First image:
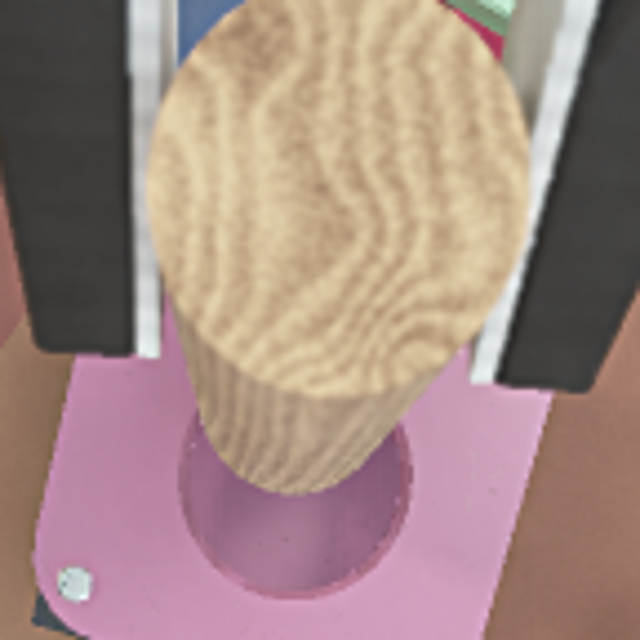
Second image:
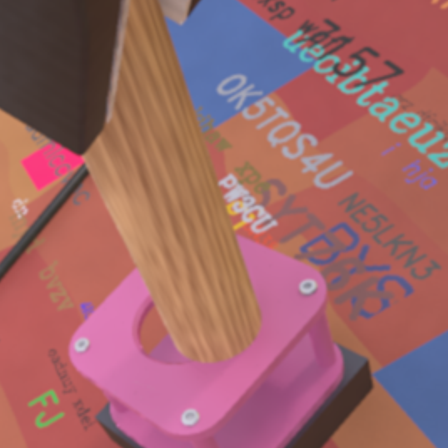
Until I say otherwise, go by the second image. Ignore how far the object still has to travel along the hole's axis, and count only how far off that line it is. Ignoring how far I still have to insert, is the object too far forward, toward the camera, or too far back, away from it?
It's too far forward.
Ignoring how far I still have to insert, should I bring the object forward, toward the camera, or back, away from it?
I should bring it back.
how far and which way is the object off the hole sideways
6.3 mm right
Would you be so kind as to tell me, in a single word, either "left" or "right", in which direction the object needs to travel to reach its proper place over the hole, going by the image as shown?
left
